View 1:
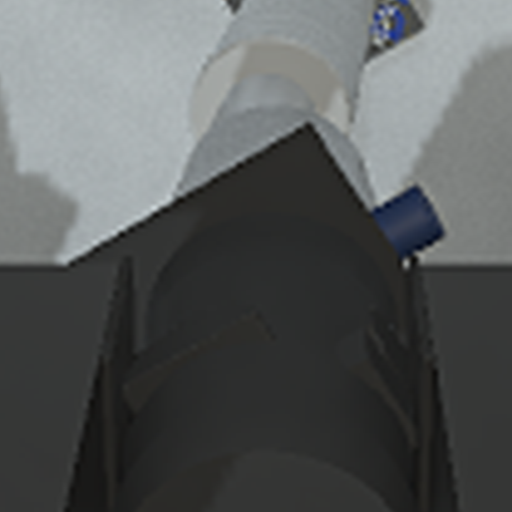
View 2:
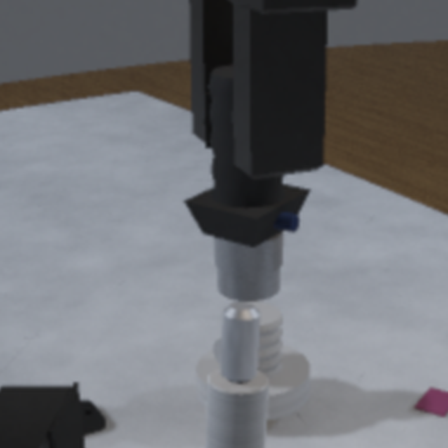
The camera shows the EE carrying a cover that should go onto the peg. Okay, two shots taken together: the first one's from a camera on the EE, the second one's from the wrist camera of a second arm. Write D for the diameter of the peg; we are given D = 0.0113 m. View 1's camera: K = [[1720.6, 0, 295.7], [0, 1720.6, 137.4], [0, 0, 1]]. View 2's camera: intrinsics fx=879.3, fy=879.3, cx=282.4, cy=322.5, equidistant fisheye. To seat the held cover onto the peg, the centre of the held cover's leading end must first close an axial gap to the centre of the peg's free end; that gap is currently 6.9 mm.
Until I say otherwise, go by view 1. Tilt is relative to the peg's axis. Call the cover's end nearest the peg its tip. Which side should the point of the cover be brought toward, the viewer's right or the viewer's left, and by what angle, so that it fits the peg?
The viewer's right, 6.2°
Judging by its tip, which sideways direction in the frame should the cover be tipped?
Right
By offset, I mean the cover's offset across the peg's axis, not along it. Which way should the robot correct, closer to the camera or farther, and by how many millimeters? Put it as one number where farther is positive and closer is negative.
+1.4 mm
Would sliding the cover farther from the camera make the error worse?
No
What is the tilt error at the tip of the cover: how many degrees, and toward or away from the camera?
3.8° toward the camera
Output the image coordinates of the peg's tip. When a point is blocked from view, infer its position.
[247, 175]
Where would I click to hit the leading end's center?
[275, 193]
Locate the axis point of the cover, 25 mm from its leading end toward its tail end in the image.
[272, 308]
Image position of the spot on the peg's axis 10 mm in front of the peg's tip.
[235, 205]
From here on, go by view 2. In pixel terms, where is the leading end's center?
[248, 288]
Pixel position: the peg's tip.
[242, 306]
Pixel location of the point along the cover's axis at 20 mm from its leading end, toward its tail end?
[248, 223]
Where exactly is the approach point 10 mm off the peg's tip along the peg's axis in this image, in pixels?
[243, 274]
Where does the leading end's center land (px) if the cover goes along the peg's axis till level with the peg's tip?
[247, 310]
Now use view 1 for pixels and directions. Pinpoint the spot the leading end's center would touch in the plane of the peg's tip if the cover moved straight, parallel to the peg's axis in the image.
[281, 173]
